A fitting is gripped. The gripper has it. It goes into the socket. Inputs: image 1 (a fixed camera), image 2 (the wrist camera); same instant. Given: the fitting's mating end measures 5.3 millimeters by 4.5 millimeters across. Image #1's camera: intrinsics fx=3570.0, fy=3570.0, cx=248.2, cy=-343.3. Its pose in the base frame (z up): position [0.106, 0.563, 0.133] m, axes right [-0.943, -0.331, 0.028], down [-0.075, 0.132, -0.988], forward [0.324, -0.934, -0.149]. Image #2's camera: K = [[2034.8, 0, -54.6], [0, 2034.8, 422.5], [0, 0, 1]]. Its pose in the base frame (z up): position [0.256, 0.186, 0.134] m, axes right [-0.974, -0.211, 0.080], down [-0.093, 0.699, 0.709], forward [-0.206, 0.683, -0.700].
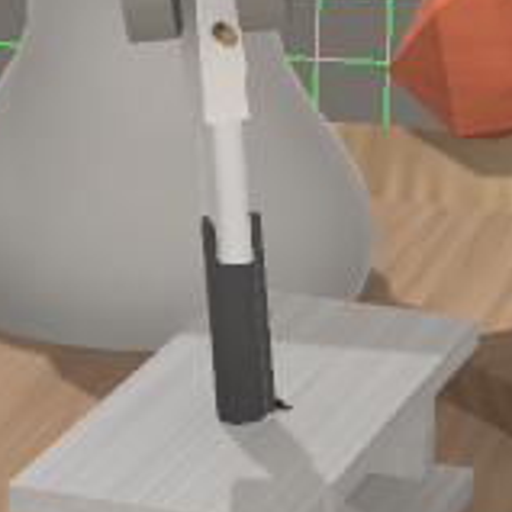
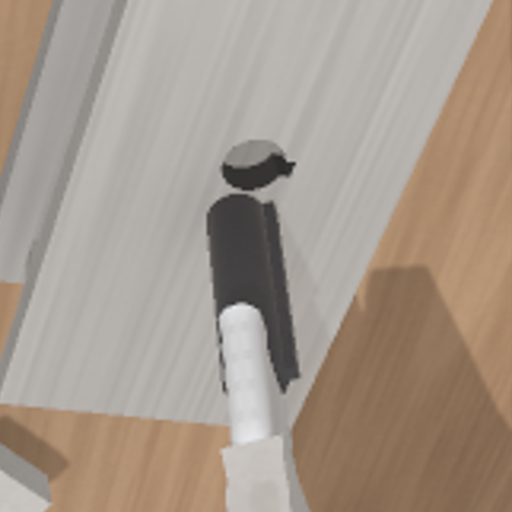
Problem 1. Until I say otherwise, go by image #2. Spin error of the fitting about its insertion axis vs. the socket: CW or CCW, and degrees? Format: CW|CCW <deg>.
CCW 33
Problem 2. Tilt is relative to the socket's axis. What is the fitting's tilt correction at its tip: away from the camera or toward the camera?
The tip needs 3° toward the camera.
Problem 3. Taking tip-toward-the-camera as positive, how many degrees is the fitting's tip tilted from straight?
-3 degrees
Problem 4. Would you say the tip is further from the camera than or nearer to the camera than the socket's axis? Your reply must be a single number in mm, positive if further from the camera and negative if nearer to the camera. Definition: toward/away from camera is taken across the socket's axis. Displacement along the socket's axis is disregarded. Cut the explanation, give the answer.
4.0
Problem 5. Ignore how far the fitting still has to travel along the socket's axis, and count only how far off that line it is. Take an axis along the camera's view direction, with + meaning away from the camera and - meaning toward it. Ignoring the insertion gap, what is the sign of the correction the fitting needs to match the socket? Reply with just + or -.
-
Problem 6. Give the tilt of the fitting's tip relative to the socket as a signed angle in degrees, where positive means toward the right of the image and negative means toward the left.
+6°
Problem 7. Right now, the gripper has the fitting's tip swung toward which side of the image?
Right
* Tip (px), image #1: (242, 416)
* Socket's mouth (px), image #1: (258, 403)
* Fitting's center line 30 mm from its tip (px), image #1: (215, 87)
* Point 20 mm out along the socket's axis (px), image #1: (264, 189)
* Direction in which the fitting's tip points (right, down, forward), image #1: [0.08, 0.99, 0.12]
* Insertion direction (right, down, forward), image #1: [-0.03, 0.99, 0.15]
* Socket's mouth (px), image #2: (253, 165)
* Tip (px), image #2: (236, 216)
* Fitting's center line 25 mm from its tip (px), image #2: (263, 453)
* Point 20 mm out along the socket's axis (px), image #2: (309, 351)
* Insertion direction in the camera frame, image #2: [-0.08, -0.71, 0.70]
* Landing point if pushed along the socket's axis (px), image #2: (235, 213)
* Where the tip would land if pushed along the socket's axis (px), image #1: (242, 420)
